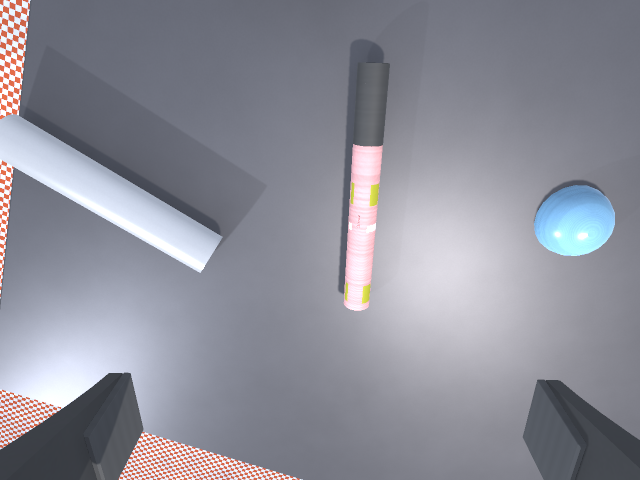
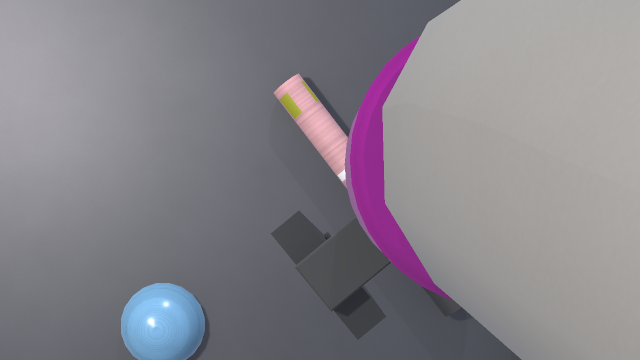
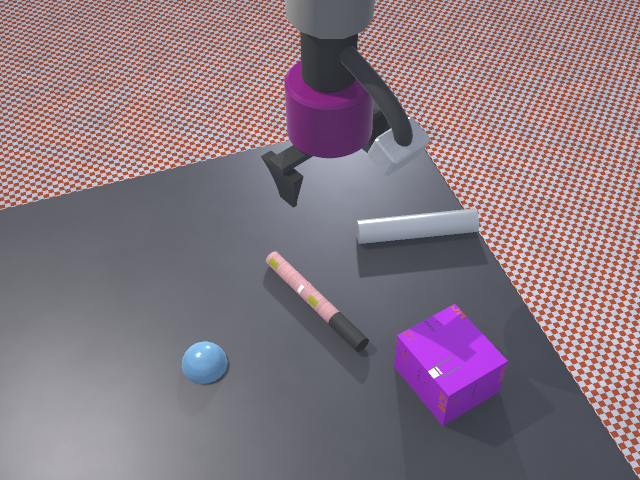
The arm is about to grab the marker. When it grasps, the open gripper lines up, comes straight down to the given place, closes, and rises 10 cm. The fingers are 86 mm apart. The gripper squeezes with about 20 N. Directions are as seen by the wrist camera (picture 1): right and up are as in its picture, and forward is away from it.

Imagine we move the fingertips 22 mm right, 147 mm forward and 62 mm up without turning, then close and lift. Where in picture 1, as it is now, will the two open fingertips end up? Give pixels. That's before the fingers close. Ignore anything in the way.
(288, 195) and (439, 195)

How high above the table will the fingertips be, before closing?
6 mm

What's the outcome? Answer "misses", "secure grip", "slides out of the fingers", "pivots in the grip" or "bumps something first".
secure grip
